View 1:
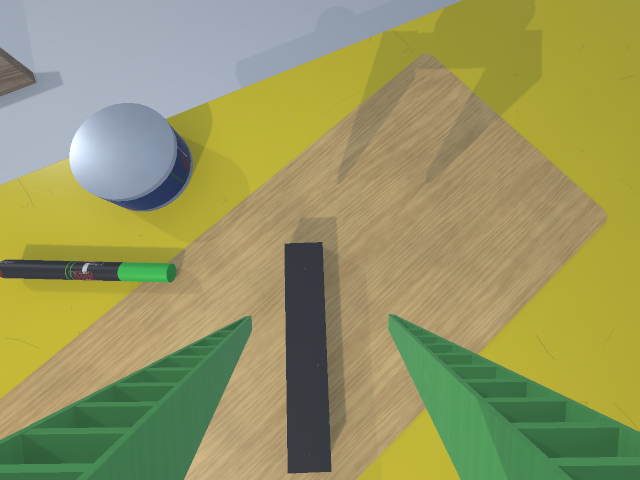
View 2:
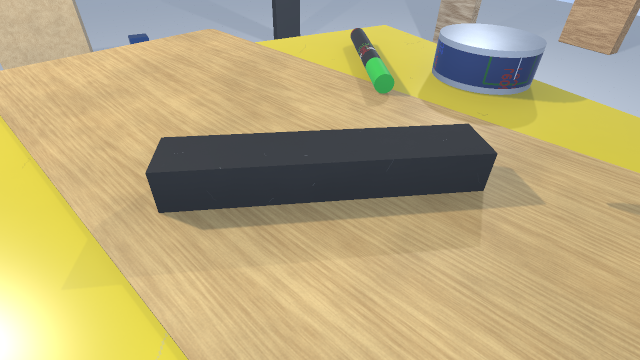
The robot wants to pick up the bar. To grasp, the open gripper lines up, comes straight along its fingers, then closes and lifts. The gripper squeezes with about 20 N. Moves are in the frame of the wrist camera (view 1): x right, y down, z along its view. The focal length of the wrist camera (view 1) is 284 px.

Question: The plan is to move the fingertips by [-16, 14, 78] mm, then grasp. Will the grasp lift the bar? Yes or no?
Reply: Yes

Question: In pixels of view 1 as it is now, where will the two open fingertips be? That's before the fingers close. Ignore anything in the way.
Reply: [255, 312] and [344, 311]

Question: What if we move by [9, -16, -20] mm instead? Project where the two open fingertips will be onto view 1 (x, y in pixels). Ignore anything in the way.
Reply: [261, 299] and [419, 297]

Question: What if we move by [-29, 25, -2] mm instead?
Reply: [193, 373] and [331, 371]

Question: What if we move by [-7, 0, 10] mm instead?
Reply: [243, 317] and [371, 316]

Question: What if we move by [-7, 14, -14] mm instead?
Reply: [230, 362] and [381, 361]

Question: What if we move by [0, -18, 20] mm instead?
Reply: [260, 282] and [380, 280]

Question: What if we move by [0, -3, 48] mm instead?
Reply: [268, 298] and [371, 297]

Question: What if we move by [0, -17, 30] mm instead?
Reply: [263, 282] and [376, 280]

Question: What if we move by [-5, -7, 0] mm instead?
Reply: [241, 310] and [378, 309]
